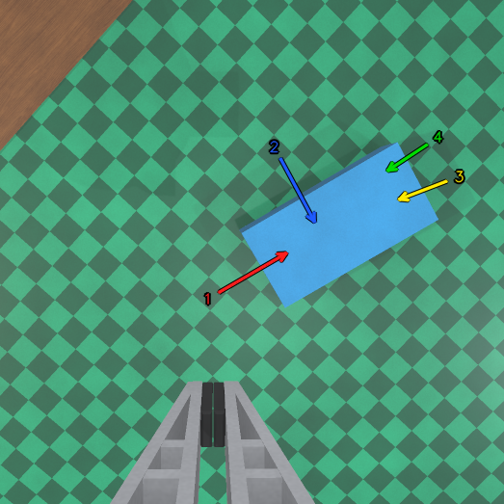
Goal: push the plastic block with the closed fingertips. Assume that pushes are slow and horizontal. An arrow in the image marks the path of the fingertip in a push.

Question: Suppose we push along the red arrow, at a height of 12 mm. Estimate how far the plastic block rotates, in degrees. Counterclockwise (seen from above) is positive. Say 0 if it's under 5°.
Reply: 0
